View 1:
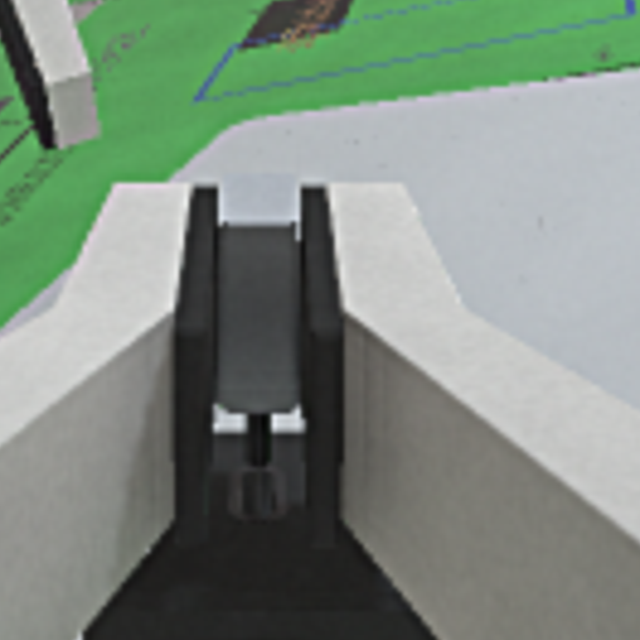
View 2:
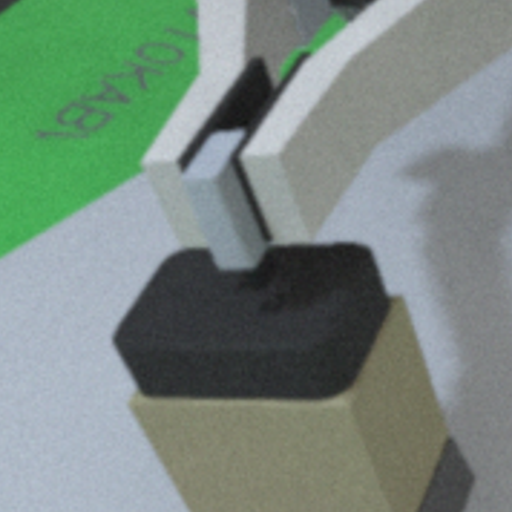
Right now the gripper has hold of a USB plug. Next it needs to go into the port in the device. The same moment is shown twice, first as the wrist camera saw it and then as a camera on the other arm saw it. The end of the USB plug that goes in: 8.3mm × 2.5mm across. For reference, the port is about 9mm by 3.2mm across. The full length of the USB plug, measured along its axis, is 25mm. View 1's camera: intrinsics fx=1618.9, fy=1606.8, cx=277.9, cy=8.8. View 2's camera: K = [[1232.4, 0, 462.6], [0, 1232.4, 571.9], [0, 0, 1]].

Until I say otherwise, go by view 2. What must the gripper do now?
It's lined up and straight, so slide it straight in.
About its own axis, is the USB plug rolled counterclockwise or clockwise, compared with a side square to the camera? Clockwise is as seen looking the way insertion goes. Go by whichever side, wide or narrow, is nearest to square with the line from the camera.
clockwise
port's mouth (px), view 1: [258, 493]
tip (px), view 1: [258, 447]
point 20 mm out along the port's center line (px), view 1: [258, 295]
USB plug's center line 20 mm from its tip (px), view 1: [259, 247]
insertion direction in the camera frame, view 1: [-0.01, 0.98, 0.21]
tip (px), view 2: [265, 277]
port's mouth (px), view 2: [274, 297]
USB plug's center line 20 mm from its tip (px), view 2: [224, 180]
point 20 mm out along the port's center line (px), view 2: [234, 204]
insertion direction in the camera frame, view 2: [0.23, 0.65, 0.73]
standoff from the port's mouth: 4.7 mm
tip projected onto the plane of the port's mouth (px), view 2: [274, 297]
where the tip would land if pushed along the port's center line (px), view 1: [258, 493]
